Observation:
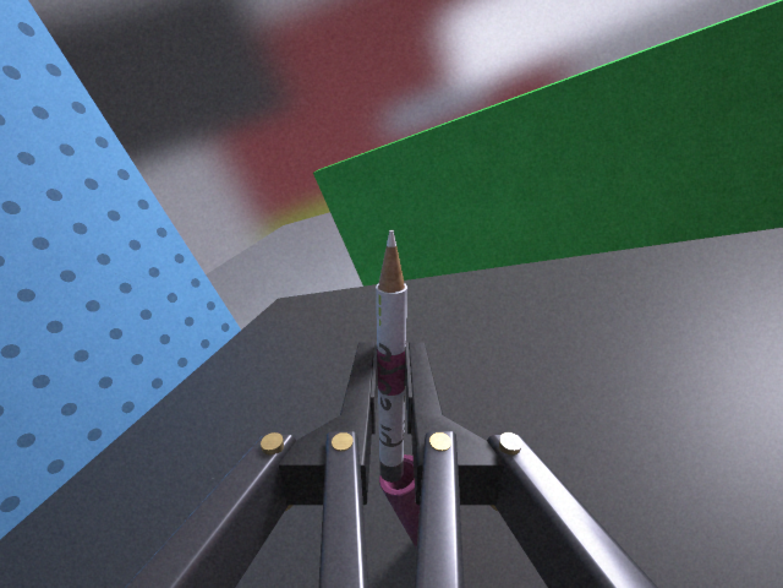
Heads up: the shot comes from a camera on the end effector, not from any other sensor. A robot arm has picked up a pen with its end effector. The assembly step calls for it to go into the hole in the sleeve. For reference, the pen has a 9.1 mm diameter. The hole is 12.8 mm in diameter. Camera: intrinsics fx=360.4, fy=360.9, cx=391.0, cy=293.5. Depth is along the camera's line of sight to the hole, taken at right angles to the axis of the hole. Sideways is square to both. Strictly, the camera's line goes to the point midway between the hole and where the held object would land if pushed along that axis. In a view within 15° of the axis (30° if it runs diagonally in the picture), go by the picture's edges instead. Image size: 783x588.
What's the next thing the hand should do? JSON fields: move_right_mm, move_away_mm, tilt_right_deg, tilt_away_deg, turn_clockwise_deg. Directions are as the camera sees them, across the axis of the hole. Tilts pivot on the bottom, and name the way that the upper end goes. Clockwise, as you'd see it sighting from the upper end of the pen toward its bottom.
{"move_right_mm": 2.9, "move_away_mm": 6.1, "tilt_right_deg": -18, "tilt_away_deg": 9, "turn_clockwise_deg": 0}
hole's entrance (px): (399,473)
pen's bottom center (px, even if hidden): (391,473)
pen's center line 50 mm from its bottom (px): (391,370)
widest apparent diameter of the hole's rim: 32 px
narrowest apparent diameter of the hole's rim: 25 px
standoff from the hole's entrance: 9.8 mm
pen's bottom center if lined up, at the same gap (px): (391,458)
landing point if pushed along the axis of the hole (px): (399,488)
